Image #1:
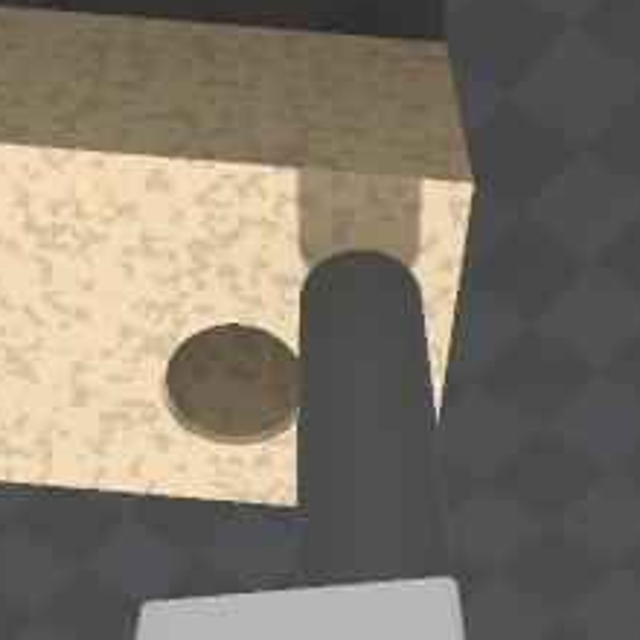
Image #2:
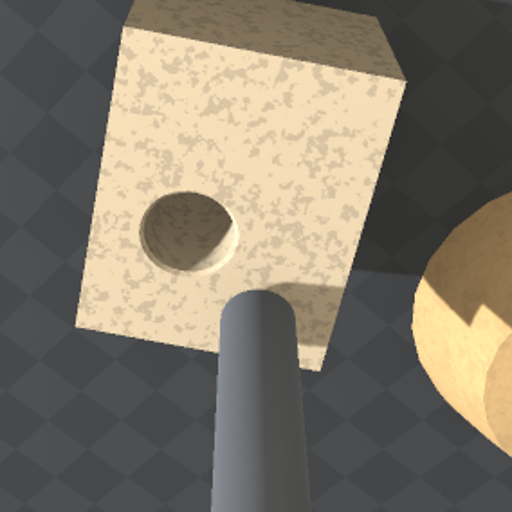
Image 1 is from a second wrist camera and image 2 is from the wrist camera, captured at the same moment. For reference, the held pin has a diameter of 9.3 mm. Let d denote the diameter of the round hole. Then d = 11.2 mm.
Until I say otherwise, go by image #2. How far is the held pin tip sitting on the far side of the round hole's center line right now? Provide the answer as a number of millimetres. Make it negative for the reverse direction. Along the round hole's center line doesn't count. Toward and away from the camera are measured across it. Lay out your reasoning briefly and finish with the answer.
Image #2: tip at (257, 320), round hole at (188, 234)
Image #1: tip at (360, 301), round hole at (234, 385)
Let g be the gap along the axis, d the offset away from image #2's camera, and s the offset to the right in image #2
s ≈ 9.0 mm
In image #2 it looks 9.4 mm out along the axis: 0.52 g + 0.85 d - 0.07 s = 9.4
In image #1 it looks -6.8 mm out along the axis: 0.63 g - 0.12 d - 0.77 s = -6.8
Solving: g = 2.2 mm, d = 10.5 mm
Final answer: +10.5
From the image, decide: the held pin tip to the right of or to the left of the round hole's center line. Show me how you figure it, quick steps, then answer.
Tip at (257, 320), round hole at (188, 234)
Gap along the axis ≈ 2.1 mm
Pushed straight in, it lands at (257, 310)
Its miss has a component of 72.3 px right
Scale that way ≈ 8.07 px/mm
Offset = 72.3 / 8.07 = 9.0 mm
Final answer: Right
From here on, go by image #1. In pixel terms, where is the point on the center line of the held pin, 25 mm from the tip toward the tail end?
(373, 555)
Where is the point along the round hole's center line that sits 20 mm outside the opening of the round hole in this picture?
(219, 581)
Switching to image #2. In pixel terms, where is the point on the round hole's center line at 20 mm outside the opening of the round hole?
(176, 340)
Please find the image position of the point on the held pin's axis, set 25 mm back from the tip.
(260, 481)
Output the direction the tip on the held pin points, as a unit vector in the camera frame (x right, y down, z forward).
[0.04, -0.37, 0.93]
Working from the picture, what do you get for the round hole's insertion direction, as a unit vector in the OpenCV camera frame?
[0.04, -0.37, 0.93]
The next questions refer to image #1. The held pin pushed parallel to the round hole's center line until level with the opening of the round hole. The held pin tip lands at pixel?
(359, 284)
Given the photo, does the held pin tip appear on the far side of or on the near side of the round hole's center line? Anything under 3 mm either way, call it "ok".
Near side
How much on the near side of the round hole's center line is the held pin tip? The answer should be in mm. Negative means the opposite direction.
+9.9
